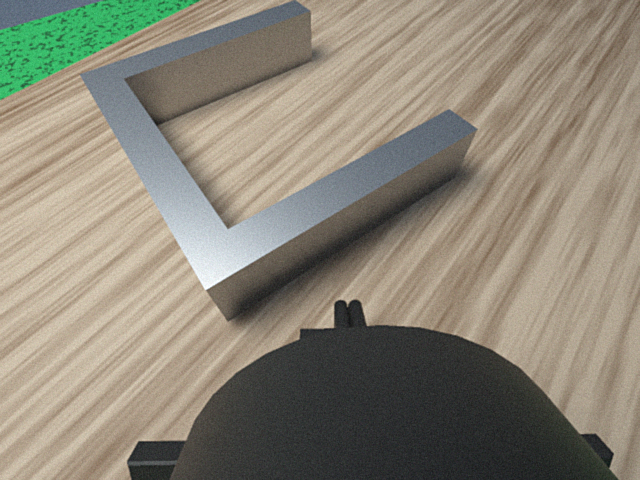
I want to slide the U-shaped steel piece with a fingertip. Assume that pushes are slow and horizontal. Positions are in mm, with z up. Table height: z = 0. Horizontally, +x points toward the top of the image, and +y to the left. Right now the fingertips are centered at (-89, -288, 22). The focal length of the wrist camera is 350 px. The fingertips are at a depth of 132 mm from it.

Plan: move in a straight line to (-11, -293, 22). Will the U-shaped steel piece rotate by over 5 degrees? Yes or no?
Yes

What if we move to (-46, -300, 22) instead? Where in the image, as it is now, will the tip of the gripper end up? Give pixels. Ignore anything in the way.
(368, 228)

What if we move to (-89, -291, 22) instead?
(353, 323)

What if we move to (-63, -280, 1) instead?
(325, 283)
